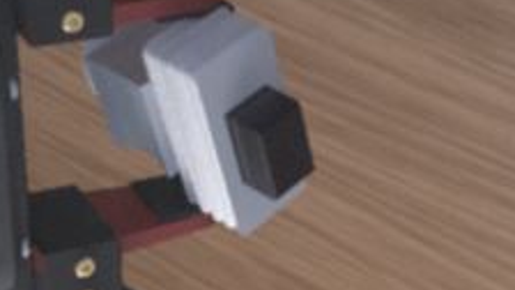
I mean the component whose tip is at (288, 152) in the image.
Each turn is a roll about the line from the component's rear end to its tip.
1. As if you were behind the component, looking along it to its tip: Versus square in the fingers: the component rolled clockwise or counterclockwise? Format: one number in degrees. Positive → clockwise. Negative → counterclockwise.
18
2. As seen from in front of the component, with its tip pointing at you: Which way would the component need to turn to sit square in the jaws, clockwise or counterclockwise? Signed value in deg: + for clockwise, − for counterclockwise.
18
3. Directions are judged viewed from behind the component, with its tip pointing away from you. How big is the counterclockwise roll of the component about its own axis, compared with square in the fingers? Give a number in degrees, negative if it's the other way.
-18
